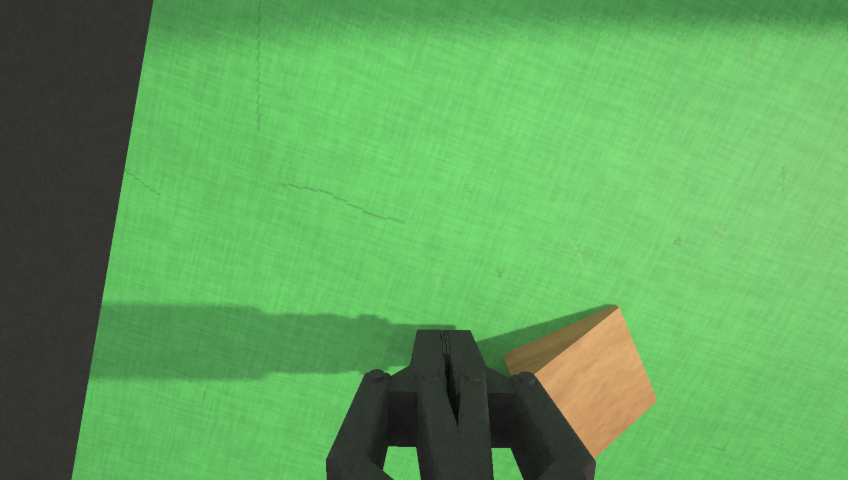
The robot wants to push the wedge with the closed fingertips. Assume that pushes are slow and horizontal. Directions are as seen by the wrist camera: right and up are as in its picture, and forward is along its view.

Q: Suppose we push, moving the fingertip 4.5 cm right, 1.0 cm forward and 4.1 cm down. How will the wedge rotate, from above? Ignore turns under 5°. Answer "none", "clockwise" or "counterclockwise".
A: counterclockwise
